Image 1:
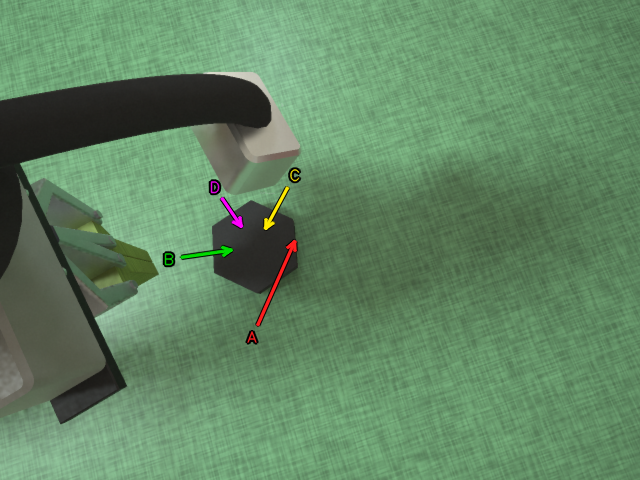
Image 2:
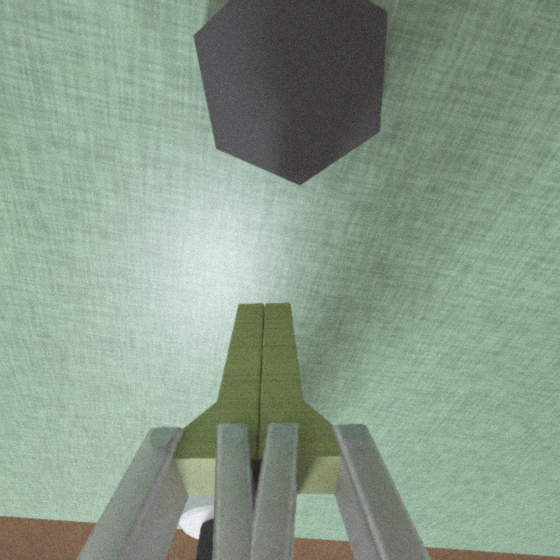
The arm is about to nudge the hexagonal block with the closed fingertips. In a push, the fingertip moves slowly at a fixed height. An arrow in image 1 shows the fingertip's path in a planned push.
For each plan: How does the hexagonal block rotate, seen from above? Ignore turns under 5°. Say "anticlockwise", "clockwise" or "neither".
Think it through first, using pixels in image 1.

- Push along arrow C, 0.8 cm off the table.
Center of mass: (255, 247)
Path: (287, 188) to (265, 228)
The line of the push goes through the center of mass.
That leaves almost no lever to turn it.
Answer: neither
